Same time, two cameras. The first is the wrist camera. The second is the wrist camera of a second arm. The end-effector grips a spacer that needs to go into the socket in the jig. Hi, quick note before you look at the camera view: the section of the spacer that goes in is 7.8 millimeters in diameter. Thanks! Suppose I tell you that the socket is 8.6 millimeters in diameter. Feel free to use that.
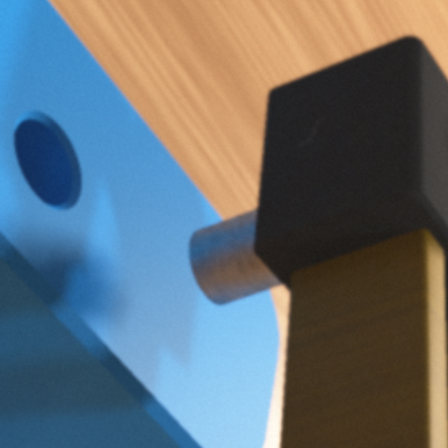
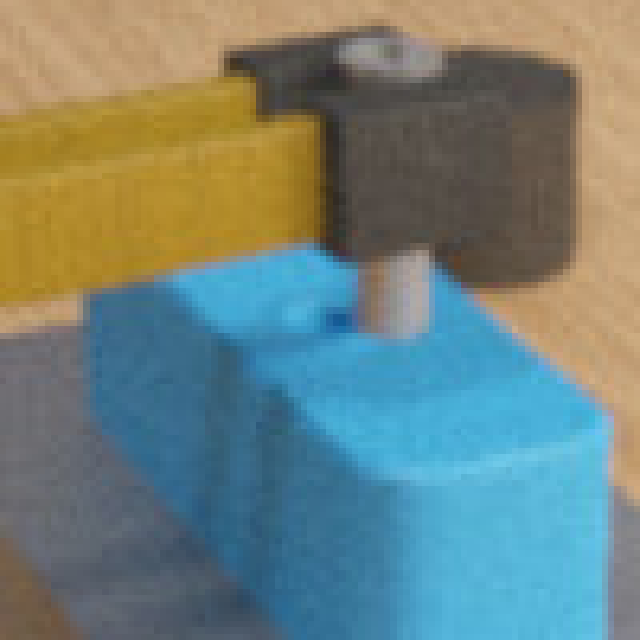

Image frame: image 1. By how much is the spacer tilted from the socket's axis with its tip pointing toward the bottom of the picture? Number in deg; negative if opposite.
0
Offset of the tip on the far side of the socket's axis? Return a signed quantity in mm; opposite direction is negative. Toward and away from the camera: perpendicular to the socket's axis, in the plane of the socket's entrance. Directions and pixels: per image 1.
10.1
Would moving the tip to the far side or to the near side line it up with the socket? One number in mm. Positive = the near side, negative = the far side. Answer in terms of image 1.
10.1
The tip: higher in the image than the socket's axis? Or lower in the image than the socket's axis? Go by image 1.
Lower
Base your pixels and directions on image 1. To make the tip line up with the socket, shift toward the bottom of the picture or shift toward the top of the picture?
Up
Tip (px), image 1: (211, 267)
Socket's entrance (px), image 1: (48, 160)
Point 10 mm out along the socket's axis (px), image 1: (138, 124)
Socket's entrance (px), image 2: (326, 317)
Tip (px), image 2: (391, 324)
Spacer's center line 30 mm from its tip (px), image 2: (390, 56)
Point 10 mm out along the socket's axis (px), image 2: (325, 235)
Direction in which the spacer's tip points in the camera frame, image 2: [-0.04, 0.89, 0.46]
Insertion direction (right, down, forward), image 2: [-0.04, 0.89, 0.46]
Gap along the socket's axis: 6.4 mm
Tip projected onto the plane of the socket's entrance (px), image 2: (391, 378)
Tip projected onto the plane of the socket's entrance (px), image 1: (157, 286)
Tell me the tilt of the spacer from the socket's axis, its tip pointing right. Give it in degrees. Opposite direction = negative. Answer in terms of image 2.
0
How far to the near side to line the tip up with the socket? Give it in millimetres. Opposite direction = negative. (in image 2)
-16.6
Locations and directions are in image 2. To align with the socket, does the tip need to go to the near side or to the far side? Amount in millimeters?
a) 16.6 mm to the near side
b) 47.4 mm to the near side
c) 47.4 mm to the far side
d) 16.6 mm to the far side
d
